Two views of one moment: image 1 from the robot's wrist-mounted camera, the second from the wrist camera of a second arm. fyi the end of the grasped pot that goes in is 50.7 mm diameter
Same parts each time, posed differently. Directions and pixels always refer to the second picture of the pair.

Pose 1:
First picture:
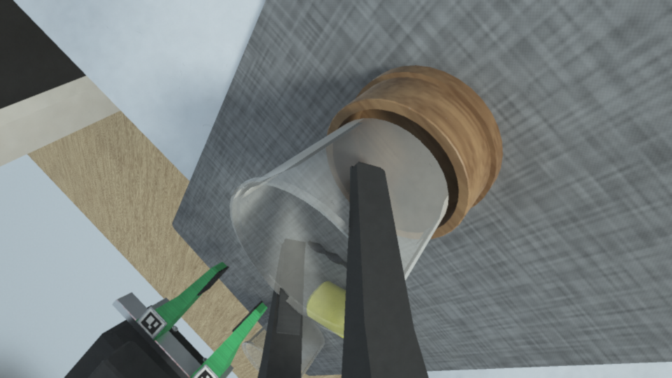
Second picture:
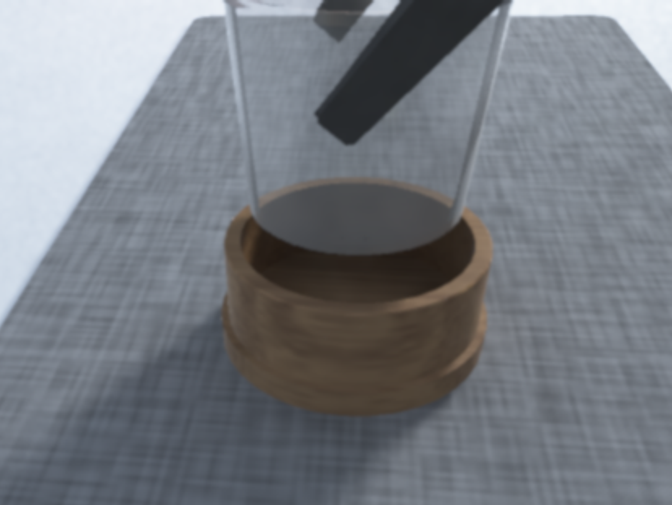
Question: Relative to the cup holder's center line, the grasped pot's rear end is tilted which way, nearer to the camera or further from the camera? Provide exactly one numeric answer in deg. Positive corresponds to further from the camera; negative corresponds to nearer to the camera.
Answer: 0

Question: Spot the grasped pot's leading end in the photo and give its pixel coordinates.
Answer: x=355, y=198

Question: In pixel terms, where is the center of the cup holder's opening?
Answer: x=356, y=236

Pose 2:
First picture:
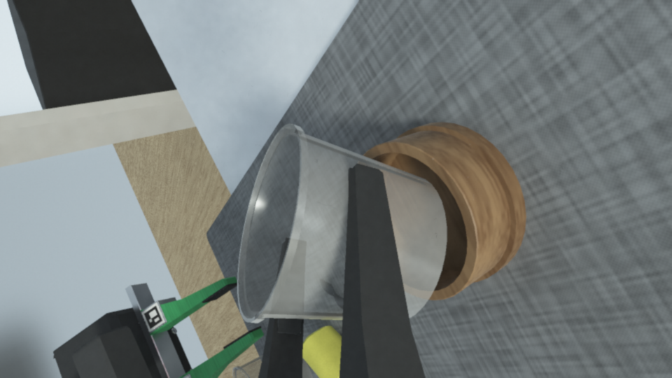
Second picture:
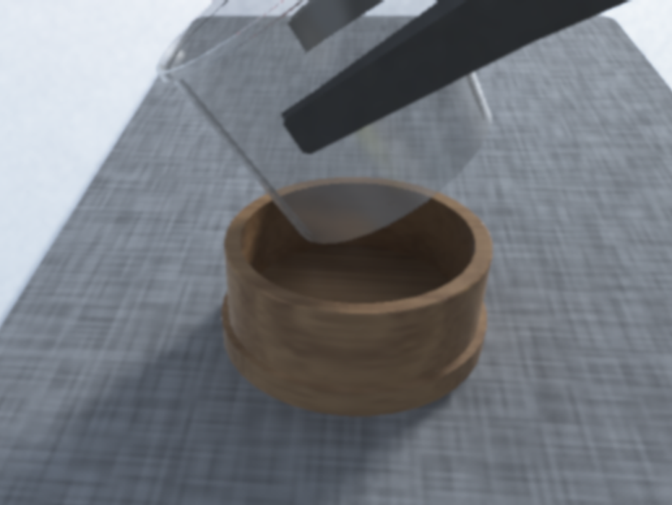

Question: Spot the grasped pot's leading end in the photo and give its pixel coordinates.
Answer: x=387, y=168

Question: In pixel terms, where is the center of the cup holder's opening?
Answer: x=356, y=236

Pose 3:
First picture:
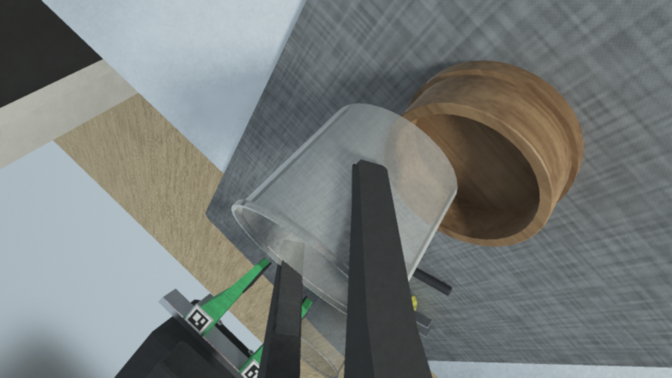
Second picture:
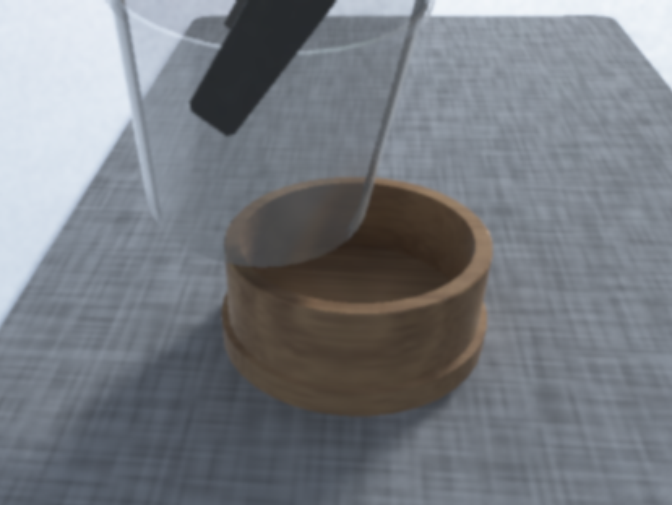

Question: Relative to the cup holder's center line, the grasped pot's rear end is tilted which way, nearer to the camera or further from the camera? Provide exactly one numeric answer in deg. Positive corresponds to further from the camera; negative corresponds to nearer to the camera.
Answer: -11

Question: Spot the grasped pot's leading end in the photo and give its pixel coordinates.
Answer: x=257, y=189

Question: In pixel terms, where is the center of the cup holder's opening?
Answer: x=356, y=236

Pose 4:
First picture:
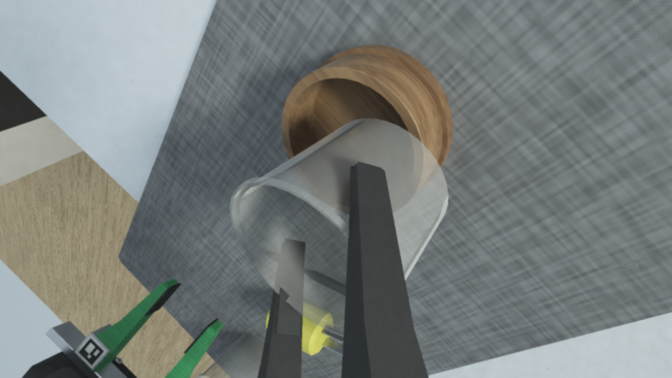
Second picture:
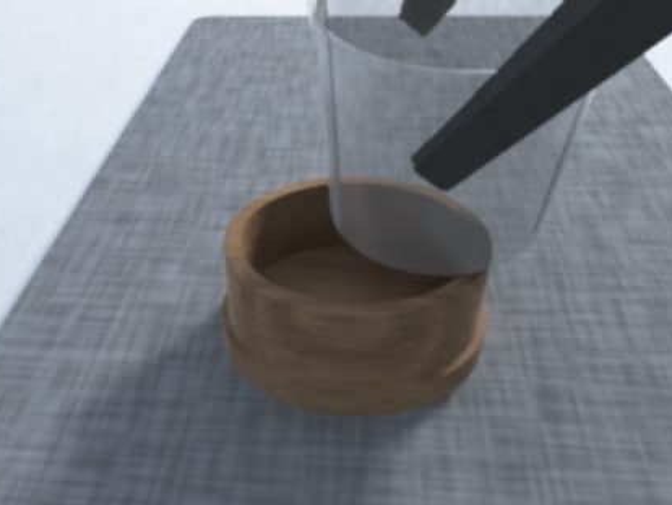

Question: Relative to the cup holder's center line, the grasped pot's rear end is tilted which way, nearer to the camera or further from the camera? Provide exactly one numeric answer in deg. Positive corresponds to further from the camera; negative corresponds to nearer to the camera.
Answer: -9

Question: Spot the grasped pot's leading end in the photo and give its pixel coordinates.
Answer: x=435, y=204

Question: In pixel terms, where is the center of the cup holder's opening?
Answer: x=356, y=236

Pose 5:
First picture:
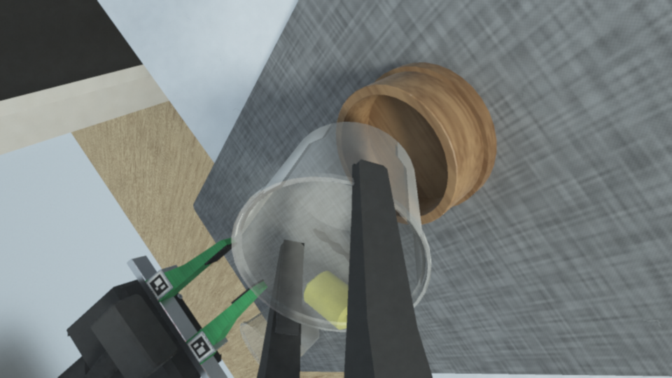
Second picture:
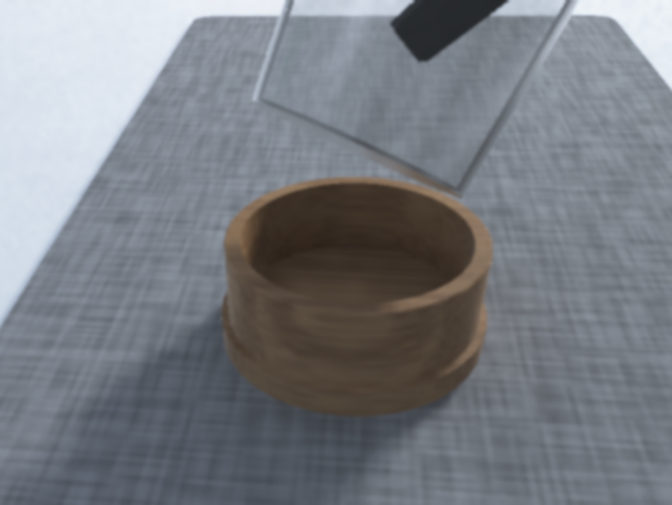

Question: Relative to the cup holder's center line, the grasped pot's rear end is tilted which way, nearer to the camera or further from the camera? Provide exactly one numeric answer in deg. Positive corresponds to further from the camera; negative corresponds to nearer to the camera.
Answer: 26

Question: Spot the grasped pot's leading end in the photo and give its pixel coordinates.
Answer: x=357, y=150

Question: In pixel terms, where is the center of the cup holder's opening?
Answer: x=356, y=236
